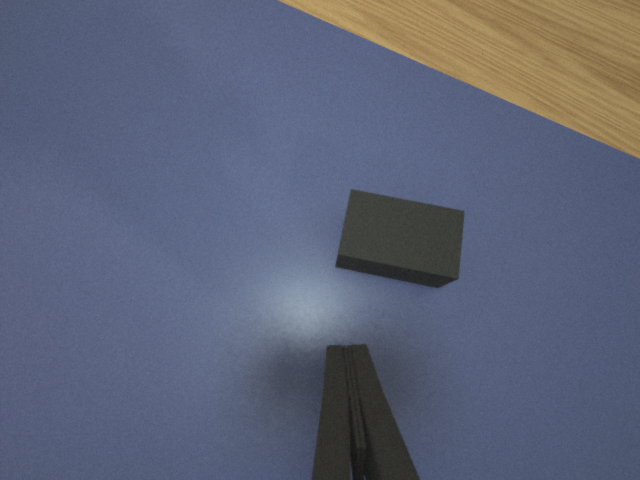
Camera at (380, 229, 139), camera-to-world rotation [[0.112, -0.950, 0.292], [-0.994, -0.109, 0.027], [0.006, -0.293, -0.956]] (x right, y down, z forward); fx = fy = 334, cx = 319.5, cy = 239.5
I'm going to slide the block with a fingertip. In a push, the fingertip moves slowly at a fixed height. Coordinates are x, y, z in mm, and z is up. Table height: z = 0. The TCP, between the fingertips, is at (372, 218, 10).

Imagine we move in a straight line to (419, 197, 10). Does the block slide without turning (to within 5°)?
No.

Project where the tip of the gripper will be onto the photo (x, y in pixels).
(409, 248)
